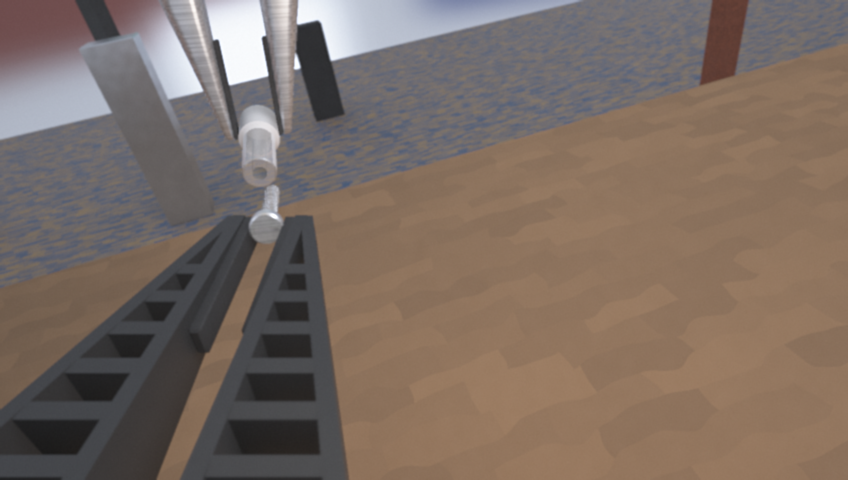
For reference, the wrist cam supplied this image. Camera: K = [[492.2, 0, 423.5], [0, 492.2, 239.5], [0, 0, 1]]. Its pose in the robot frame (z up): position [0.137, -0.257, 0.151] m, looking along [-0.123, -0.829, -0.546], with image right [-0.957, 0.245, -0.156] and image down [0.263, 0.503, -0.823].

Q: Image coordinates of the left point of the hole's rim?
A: (251, 173)

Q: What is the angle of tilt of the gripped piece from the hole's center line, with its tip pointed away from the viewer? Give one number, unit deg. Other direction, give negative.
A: +15.8

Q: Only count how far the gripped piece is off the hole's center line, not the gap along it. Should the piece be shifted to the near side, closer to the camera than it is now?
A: No

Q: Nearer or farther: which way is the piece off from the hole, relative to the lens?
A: Nearer

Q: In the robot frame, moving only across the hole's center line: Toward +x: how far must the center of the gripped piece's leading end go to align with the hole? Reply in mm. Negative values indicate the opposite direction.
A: +3.6

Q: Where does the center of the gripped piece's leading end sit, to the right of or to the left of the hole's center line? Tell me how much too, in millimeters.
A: Right, 3.5 mm

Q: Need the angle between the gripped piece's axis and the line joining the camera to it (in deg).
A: 15.1 deg

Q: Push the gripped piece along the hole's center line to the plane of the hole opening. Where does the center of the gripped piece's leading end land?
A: (271, 171)

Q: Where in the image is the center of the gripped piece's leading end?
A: (272, 191)

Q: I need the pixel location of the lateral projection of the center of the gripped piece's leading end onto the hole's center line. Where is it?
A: (259, 193)

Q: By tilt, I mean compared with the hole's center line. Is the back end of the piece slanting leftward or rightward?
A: It slants leftward.

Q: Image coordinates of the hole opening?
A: (259, 173)

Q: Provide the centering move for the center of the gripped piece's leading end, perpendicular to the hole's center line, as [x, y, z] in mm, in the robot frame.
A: [3.6, 0.0, 0.4]

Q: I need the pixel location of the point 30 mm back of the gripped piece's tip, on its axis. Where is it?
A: (267, 225)

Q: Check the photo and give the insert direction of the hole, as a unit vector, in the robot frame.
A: [0.00, -0.99, 0.11]

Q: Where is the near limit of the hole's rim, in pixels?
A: (259, 166)

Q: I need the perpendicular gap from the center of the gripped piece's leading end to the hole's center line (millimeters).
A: 3.6 mm
